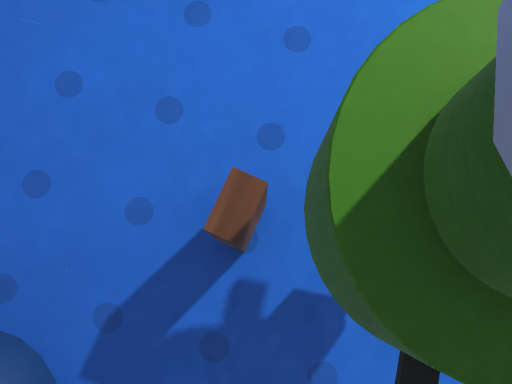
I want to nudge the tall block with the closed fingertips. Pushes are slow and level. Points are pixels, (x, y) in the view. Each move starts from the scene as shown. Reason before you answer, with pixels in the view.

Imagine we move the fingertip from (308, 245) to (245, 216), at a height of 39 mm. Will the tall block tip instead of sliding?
Center of mass: (239, 215)
The push is 39 mm up, and the edge of the base is 6 mm past the center of mass.
Tipping takes table friction over about 0.2, and most tables have more.
Answer: Yes

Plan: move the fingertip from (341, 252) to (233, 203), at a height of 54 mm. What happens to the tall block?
Center of mass: (239, 215)
The push is 54 mm up, and the edge of the base is 6 mm past the center of mass.
Tipping takes table friction over about 0.1, and most tables have more.
Answer: It starts to tip over.
